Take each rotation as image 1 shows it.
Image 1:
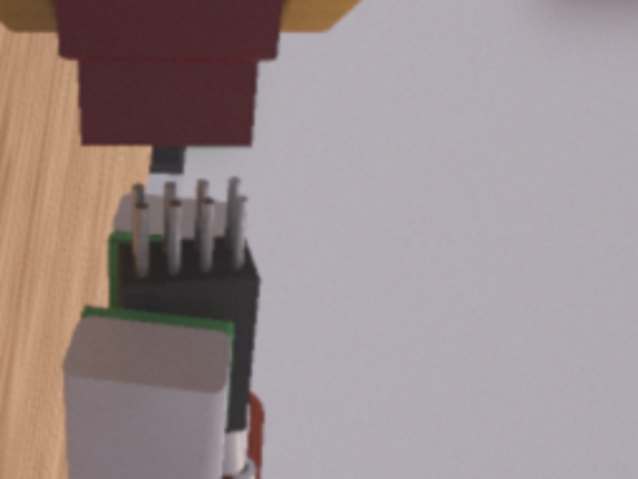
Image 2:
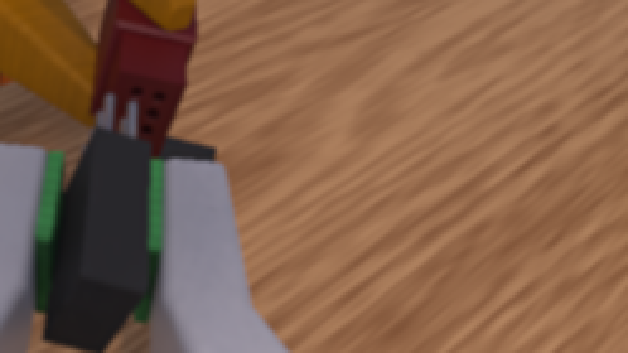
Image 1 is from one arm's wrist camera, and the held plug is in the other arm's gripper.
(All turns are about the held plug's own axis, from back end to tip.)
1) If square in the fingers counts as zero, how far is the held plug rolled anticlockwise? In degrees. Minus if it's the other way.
+17
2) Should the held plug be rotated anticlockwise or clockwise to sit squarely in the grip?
Clockwise
